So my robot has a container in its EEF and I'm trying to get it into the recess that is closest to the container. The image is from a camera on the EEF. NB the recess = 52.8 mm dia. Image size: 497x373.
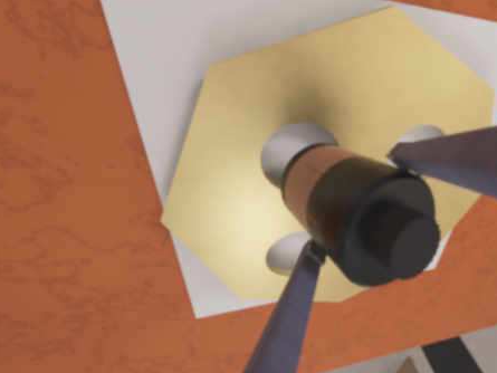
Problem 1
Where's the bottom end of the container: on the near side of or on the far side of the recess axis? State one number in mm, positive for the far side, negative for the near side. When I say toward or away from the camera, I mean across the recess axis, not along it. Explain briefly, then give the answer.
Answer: Leading end at (319, 182), recess at (302, 160)
Gap along the axis ≈ 18.2 mm
Pushed straight in, it lands at (313, 167)
Its miss has a component of 10.4 px to the far side
Scale that way ≈ 1.29 px/mm
Offset = 10.4 / 1.29 = 8.1 mm
Final answer: 8.1
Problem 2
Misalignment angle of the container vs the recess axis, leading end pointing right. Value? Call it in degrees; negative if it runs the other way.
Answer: -16
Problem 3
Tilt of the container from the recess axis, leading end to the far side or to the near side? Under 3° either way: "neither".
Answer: Far side
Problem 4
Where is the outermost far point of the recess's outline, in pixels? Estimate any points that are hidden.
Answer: (314, 190)
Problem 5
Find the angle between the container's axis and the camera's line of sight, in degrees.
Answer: 30
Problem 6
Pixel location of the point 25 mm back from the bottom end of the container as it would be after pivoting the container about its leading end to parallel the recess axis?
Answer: (329, 207)
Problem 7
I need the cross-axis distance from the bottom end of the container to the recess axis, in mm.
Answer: 9.5
